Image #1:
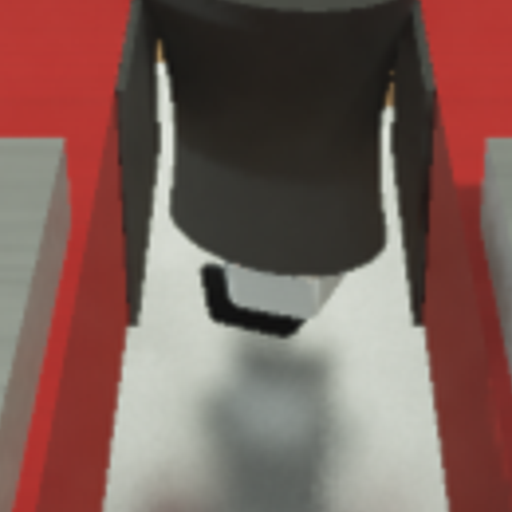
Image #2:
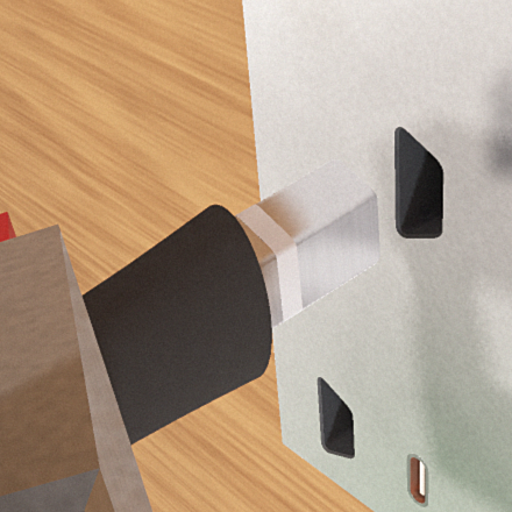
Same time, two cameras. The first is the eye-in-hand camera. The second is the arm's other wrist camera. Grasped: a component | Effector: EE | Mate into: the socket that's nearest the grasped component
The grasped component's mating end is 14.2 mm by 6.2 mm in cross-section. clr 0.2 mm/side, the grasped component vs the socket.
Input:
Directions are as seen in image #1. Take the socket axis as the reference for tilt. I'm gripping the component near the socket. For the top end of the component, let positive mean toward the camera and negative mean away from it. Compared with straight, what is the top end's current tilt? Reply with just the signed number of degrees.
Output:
3

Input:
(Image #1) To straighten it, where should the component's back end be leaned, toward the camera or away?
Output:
It should be leaned away from the camera.

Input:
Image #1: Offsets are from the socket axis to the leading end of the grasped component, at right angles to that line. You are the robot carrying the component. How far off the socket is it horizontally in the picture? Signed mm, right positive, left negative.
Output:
+2.5 mm

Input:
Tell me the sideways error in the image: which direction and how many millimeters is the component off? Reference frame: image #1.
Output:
Right, 2.5 mm

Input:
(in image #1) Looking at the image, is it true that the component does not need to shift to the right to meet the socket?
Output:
Yes

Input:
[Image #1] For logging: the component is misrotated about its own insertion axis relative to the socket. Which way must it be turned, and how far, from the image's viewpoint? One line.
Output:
clockwise 2 degrees

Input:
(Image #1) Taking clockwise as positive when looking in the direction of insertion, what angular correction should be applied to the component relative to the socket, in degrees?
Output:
2°

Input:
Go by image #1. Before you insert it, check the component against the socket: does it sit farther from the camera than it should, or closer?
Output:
Closer
